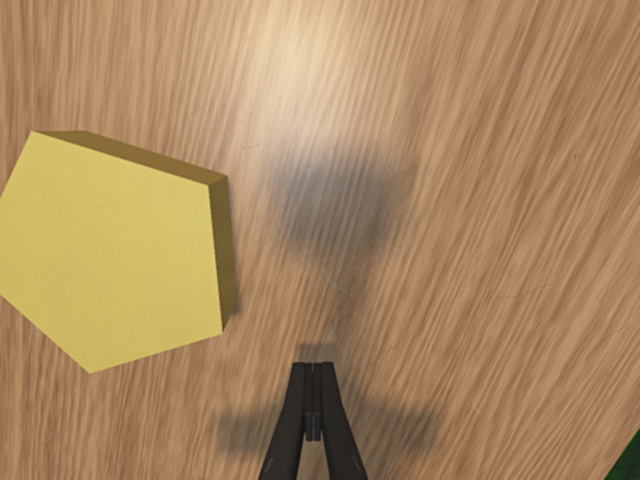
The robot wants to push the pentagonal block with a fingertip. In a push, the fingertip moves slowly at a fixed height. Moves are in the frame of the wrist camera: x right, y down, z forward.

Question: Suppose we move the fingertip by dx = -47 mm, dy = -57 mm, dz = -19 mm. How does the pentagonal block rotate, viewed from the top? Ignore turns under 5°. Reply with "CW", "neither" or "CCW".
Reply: CCW
